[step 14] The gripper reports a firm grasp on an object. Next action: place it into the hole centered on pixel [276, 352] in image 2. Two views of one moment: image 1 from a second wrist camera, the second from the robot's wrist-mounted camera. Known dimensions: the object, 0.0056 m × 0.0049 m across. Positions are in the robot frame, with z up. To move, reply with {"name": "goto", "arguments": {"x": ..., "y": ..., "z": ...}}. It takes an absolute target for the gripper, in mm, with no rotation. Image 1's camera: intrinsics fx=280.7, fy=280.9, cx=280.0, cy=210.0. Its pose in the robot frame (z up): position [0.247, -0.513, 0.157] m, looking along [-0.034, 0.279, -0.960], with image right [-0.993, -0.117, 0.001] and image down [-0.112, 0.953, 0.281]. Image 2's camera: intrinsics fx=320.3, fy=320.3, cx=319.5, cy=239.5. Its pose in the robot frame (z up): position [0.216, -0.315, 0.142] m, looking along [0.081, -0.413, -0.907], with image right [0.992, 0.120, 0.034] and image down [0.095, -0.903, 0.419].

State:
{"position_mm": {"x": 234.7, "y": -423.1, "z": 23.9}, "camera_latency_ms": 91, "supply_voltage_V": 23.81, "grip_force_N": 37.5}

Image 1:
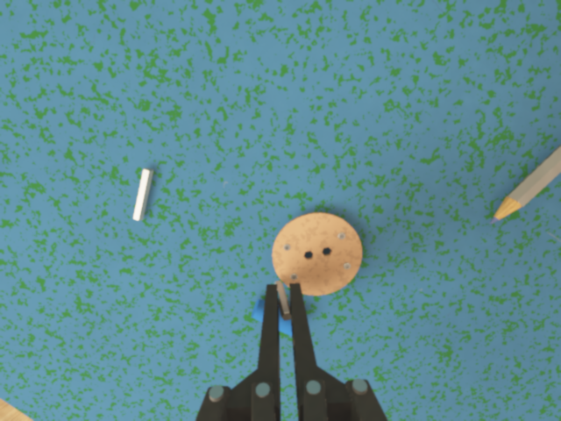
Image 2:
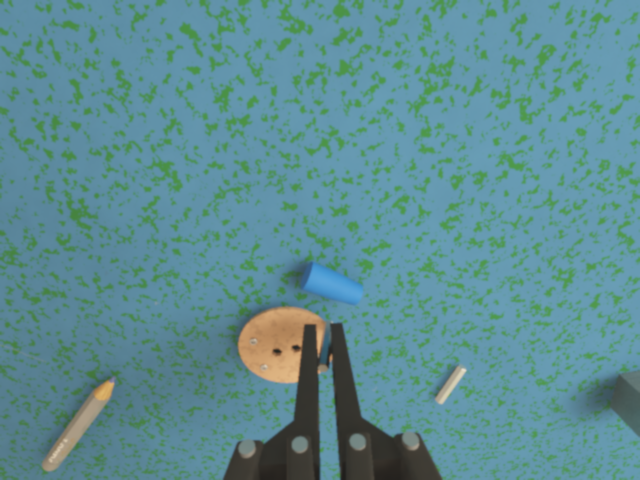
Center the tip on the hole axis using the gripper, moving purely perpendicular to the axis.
{"name": "goto", "arguments": {"x": 208.6, "y": -446.6, "z": 23.9}}
